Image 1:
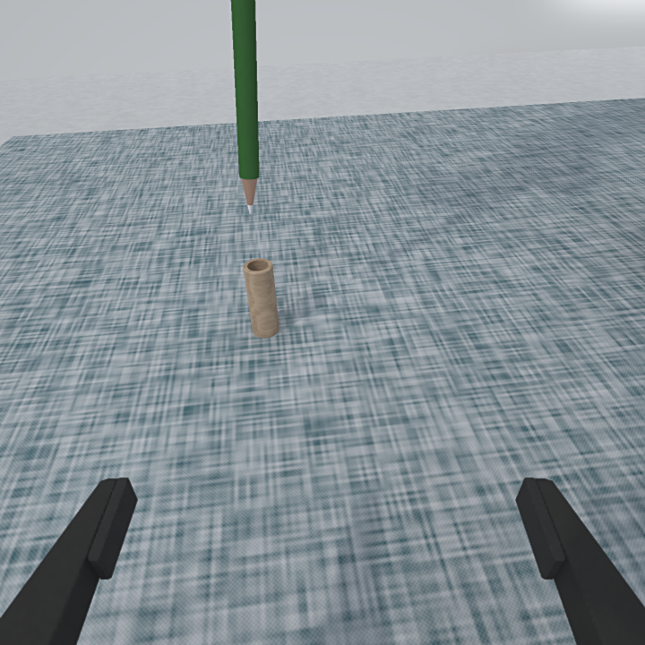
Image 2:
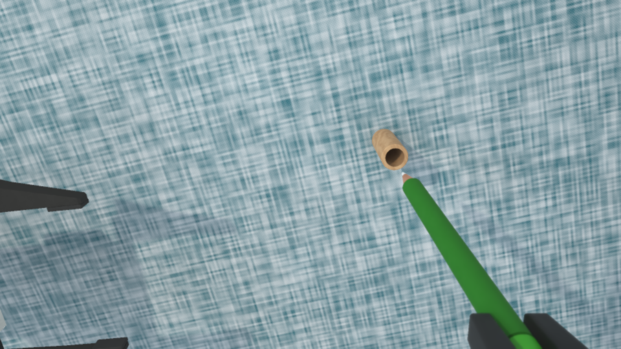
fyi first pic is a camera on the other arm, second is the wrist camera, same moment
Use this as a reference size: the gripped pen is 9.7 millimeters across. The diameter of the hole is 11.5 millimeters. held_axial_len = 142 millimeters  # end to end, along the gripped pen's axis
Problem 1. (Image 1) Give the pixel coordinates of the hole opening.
x=257, y=265
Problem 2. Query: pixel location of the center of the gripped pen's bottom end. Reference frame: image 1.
x=250, y=213
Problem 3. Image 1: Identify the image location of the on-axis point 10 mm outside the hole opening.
x=255, y=249
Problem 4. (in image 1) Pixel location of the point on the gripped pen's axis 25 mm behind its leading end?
x=248, y=163
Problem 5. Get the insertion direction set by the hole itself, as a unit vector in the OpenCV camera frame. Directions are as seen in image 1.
[0.02, 0.79, 0.62]
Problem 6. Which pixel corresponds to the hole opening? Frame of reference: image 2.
x=394, y=157
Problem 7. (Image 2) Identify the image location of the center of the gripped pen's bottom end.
x=402, y=173
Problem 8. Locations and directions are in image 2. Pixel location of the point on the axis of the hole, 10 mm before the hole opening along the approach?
x=398, y=162
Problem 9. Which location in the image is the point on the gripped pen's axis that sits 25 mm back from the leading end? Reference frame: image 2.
x=415, y=192
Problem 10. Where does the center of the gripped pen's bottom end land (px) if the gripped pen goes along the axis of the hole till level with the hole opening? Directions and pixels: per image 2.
x=392, y=157
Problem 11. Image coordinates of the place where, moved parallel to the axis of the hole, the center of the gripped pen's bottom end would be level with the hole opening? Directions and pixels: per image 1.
x=257, y=266
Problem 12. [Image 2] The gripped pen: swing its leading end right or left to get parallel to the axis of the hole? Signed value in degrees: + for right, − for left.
3
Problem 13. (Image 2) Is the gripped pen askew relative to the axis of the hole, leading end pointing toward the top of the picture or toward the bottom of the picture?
Up
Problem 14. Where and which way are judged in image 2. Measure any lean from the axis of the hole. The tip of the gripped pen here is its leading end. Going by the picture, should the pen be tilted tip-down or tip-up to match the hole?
tip-down
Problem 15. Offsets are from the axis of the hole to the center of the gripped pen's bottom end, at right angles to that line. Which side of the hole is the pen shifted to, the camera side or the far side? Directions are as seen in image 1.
The camera side, 1.2 mm.
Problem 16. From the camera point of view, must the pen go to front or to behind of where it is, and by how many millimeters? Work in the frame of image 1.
To behind, 1.2 mm
